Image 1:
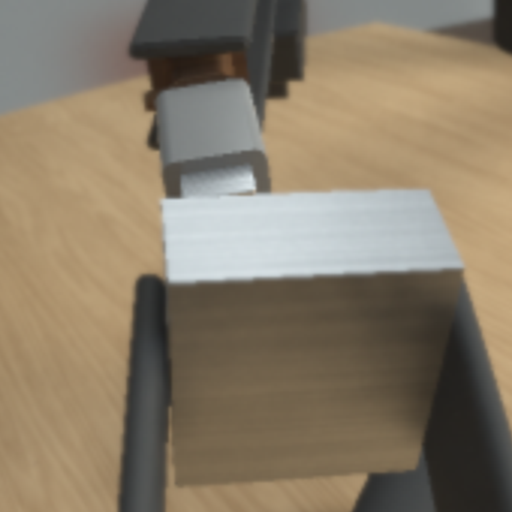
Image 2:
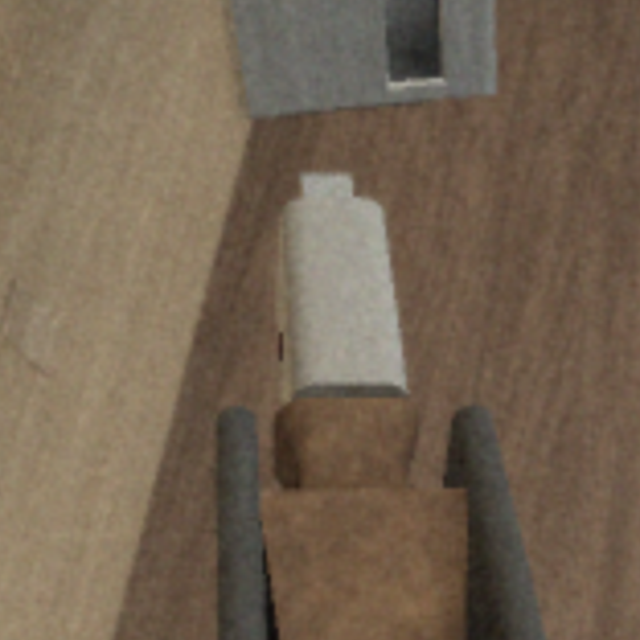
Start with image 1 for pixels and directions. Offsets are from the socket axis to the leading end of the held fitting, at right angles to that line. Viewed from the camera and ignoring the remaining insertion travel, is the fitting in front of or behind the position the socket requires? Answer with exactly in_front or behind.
behind
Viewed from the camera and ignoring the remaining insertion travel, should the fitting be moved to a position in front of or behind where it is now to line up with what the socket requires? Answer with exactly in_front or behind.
in_front
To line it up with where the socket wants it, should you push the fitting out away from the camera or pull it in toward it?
Pull in
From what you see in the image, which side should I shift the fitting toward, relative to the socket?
The right
